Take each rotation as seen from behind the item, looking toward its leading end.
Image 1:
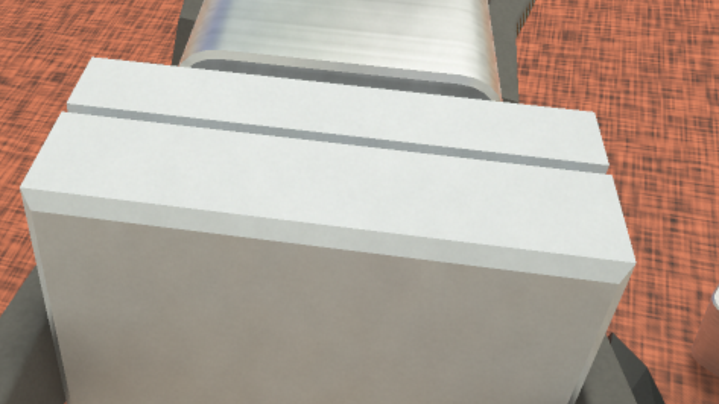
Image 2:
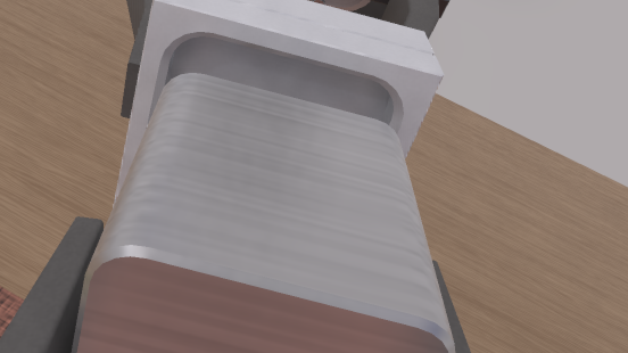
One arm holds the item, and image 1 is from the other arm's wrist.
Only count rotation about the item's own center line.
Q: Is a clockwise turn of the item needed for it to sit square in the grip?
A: No
